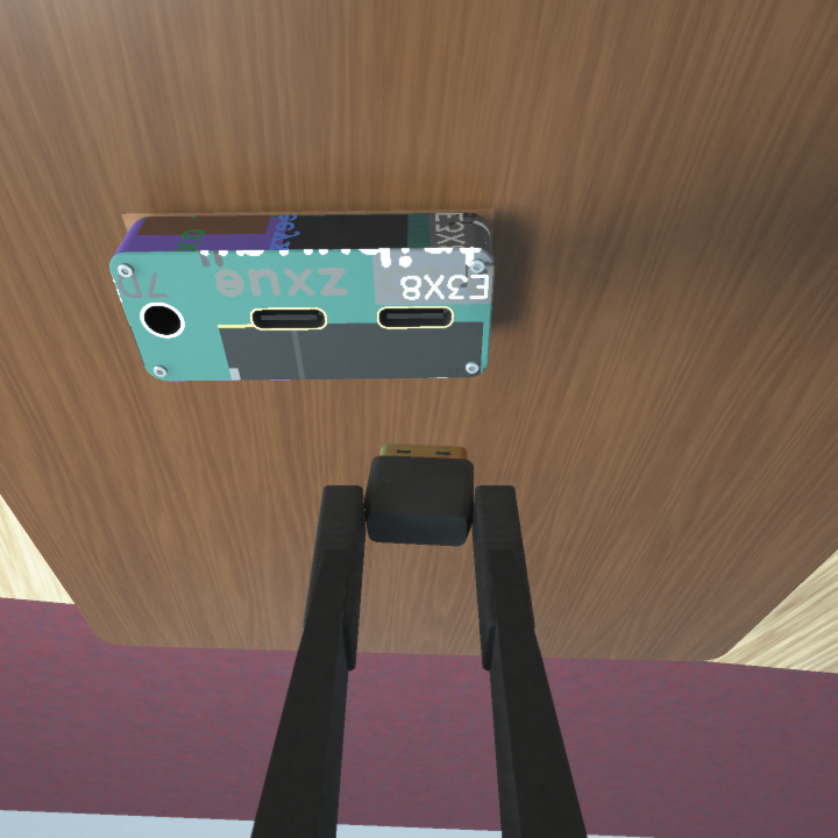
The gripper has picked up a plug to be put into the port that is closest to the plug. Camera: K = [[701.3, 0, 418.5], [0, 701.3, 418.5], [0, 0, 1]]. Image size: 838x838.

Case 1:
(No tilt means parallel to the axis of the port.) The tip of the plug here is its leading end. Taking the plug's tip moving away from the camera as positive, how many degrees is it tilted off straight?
8°

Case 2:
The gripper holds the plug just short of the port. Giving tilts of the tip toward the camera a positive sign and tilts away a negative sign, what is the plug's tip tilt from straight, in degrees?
-8°

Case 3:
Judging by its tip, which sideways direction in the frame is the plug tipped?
Right

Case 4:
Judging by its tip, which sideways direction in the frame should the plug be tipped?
Left

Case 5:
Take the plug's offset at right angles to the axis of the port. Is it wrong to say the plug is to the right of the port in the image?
No

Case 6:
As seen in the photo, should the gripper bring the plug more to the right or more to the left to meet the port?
It should bring it more to the left.
